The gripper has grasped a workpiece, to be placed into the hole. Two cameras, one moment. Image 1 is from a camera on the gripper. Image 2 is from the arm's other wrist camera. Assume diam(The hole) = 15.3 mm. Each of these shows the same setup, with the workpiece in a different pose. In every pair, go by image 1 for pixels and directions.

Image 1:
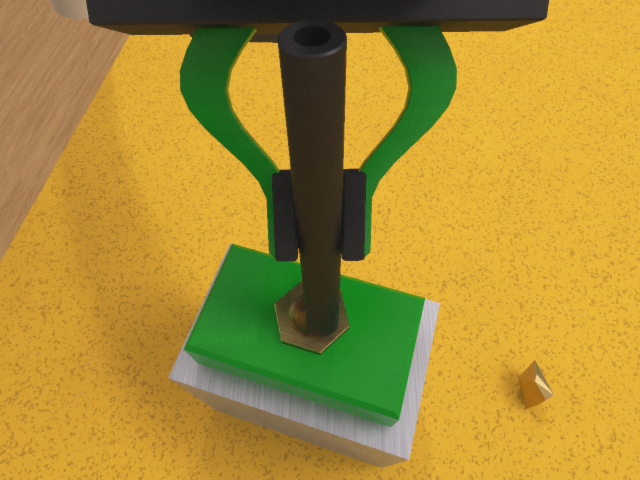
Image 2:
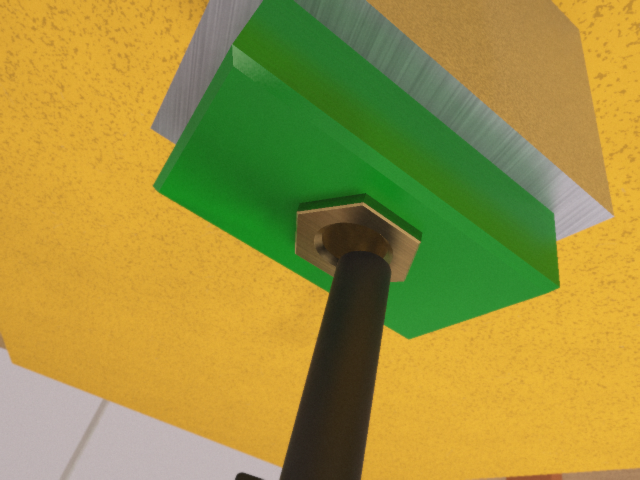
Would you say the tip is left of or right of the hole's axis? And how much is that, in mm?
4 mm right
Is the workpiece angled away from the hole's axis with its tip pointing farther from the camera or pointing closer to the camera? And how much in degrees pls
8° closer
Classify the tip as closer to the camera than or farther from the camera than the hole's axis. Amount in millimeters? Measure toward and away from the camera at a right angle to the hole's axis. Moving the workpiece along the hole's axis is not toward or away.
4 mm closer
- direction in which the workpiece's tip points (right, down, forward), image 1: [0.03, 0.60, 0.80]

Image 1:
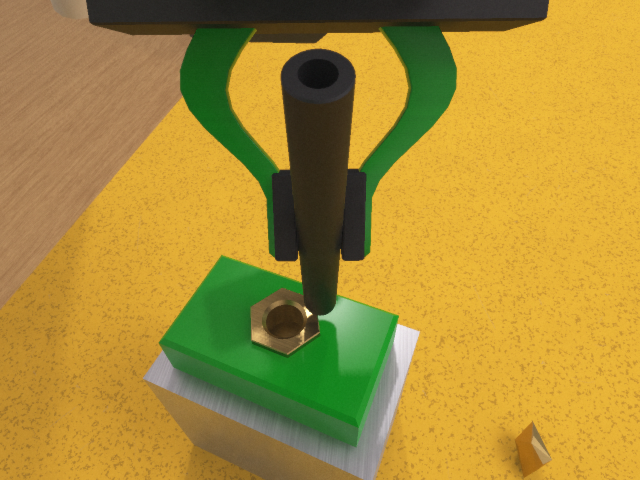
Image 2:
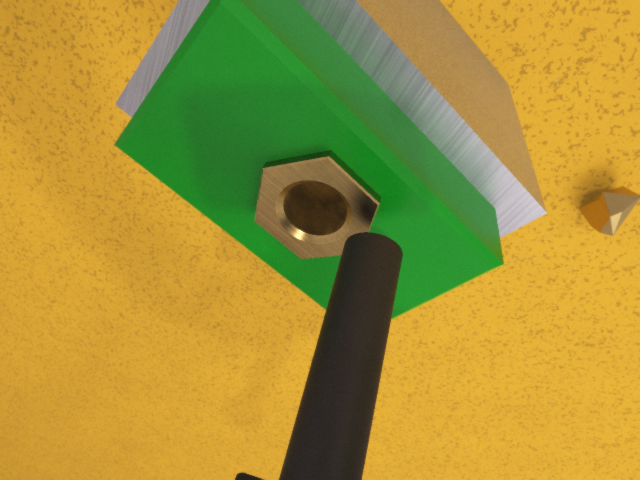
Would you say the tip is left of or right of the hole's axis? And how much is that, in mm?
15 mm right
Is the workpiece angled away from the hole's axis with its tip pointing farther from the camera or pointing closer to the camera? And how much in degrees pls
14° farther
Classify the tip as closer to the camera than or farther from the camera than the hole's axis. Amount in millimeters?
2 mm farther
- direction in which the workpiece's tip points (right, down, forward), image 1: [0.01, 0.45, 0.89]

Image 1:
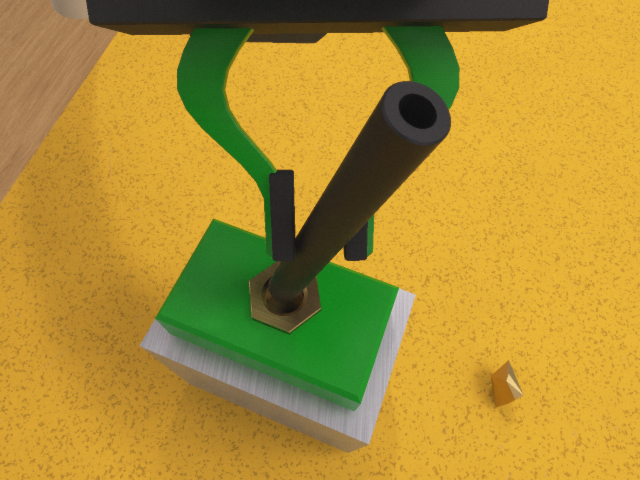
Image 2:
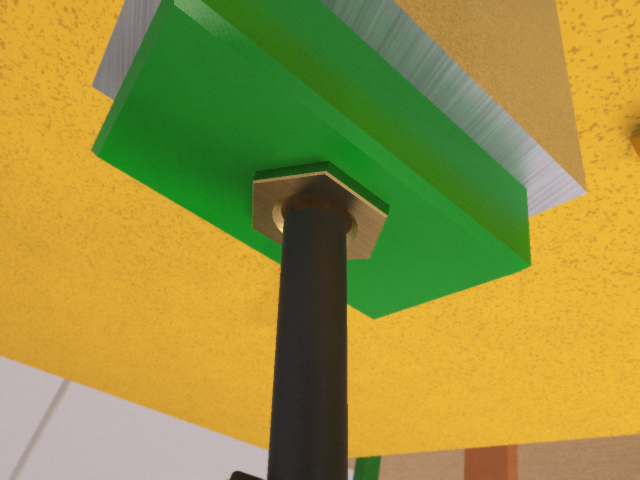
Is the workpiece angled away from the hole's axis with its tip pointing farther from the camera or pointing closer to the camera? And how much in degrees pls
8° farther
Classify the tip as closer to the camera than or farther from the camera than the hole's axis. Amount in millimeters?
2 mm farther
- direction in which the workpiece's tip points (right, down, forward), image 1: [-0.26, 0.35, 0.90]

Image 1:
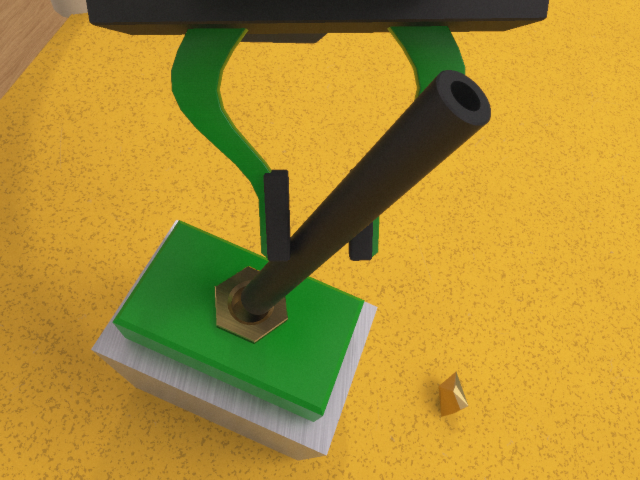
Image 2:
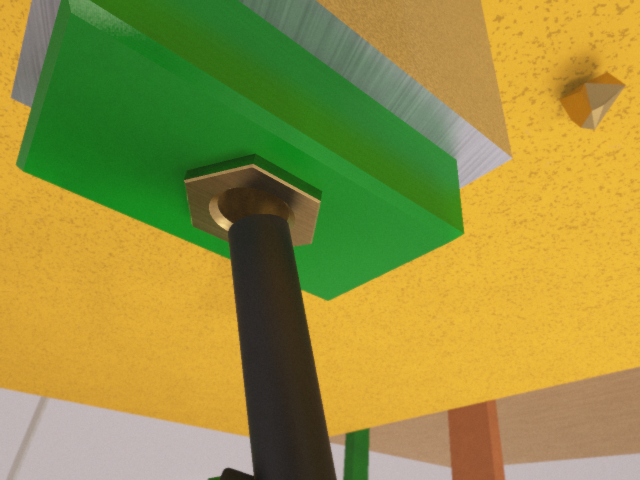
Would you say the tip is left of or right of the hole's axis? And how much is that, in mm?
2 mm right
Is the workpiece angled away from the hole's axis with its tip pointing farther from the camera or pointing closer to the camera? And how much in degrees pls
2° closer
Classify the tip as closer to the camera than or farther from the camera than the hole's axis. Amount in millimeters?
0 mm
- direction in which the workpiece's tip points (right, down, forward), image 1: [-0.44, 0.43, 0.79]

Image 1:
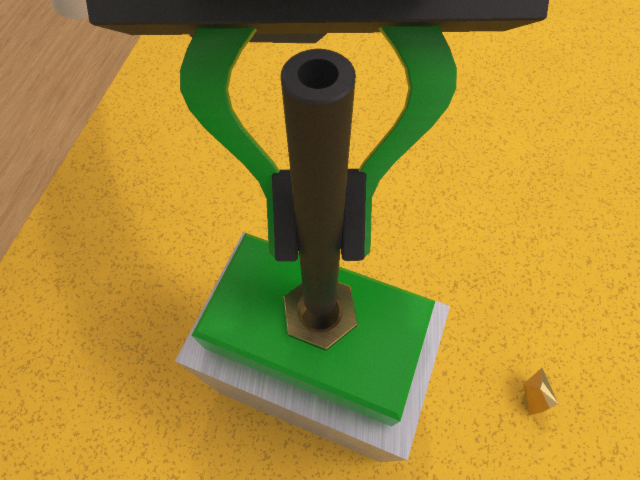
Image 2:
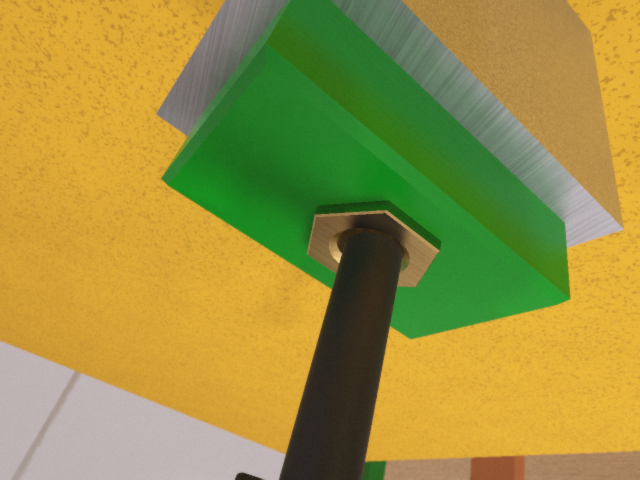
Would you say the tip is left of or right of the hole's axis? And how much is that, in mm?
0 mm
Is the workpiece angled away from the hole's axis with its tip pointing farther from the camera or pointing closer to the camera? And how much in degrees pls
0°
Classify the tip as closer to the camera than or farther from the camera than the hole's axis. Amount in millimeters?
3 mm farther
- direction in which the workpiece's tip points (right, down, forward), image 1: [0.01, 0.45, 0.89]
